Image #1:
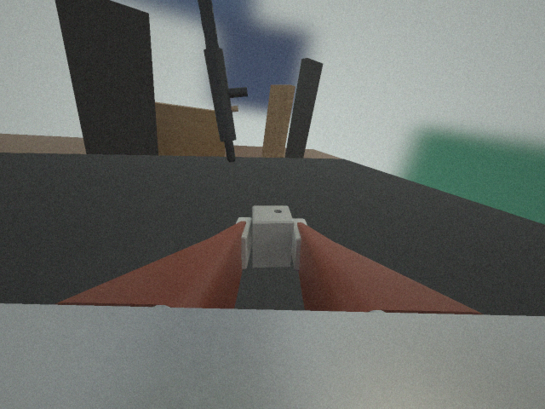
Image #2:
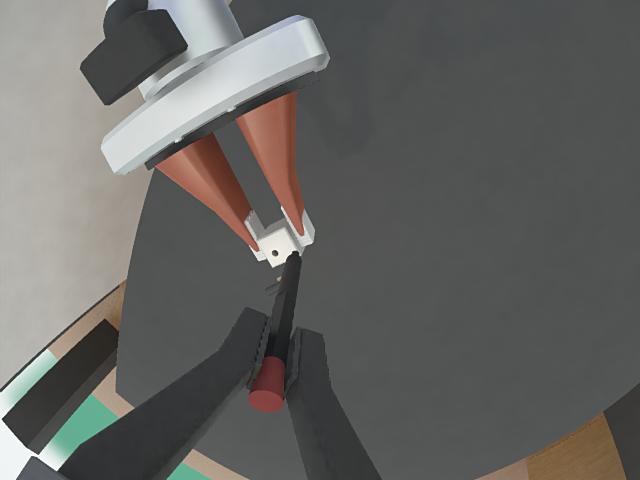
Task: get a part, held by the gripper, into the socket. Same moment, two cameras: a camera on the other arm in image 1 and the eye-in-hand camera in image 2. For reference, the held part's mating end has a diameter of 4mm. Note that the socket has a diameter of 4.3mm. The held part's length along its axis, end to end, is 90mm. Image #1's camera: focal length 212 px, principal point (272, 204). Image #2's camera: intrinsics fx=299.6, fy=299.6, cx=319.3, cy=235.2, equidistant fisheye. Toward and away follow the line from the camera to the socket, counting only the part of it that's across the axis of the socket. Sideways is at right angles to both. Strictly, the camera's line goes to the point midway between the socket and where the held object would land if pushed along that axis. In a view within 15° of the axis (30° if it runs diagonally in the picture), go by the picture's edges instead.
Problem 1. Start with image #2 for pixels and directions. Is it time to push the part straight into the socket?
No. Swing the part's tail end 5° to the left and 5° away from the viewer, pivoting on its tip. Move the part 9.5 mm to the left and 22.0 mm away from the viewer. Then push it straight in.
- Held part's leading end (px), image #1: (231, 161)
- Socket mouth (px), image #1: (277, 211)
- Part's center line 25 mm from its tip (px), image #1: (222, 103)
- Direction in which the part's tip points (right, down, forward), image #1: [0.09, 0.91, 0.40]
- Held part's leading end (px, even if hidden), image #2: (295, 253)
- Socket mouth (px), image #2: (275, 253)
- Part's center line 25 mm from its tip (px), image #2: (290, 276)
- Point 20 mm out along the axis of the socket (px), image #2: (265, 268)
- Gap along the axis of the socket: 28.1 mm
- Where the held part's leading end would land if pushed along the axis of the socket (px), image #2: (305, 232)
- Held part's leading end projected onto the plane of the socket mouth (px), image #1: (234, 214)
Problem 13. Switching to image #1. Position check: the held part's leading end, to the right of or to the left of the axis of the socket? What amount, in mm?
23.6 mm left
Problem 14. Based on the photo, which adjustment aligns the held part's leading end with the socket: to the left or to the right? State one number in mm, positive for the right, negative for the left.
23.6
